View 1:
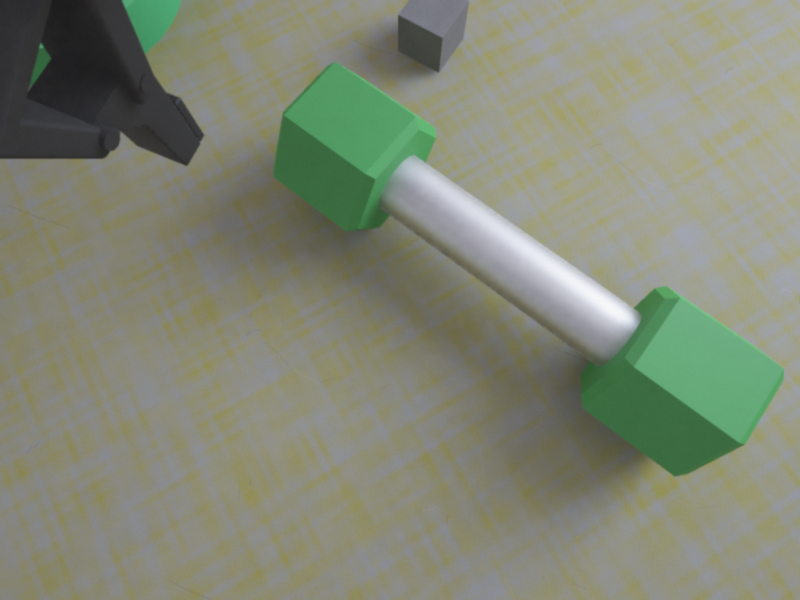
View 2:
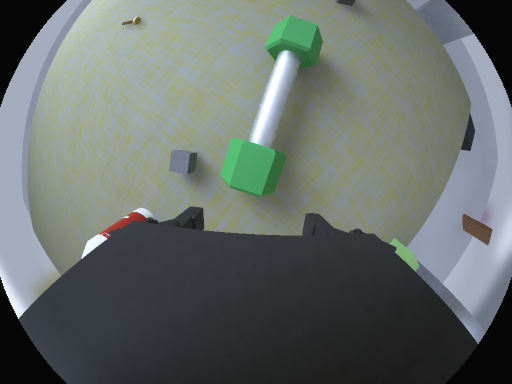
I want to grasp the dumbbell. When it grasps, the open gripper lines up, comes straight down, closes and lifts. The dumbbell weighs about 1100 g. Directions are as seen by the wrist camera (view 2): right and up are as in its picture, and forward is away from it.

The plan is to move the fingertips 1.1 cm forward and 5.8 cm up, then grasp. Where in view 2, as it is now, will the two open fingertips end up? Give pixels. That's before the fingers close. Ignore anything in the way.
(209, 142) and (299, 146)

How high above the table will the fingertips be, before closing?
5.3 cm

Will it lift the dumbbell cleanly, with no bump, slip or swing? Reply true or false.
false

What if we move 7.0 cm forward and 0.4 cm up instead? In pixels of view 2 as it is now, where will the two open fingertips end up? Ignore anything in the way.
(222, 205) and (286, 208)

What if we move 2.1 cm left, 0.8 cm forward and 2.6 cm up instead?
(181, 182) and (273, 187)

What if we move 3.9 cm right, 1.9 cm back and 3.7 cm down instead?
(259, 280) and (357, 274)

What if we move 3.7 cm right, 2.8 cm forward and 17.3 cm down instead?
(255, 348) and (311, 345)

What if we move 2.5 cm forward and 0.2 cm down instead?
(212, 215) and (295, 220)

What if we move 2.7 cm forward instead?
(213, 213) and (295, 217)

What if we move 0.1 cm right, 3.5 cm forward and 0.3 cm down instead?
(217, 215) and (294, 219)
